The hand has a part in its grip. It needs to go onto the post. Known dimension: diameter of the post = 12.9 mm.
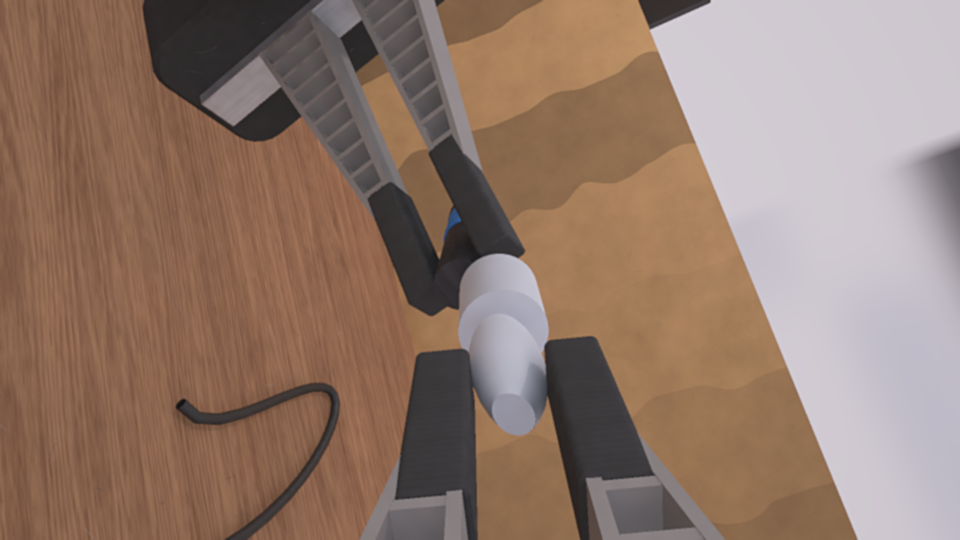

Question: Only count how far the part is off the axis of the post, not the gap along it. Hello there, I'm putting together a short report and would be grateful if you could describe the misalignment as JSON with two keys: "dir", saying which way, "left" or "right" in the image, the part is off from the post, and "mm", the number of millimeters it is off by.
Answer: {"dir": "right", "mm": 9.1}

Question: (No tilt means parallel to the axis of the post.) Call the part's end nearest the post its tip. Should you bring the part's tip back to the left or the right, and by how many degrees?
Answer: The right, 3°
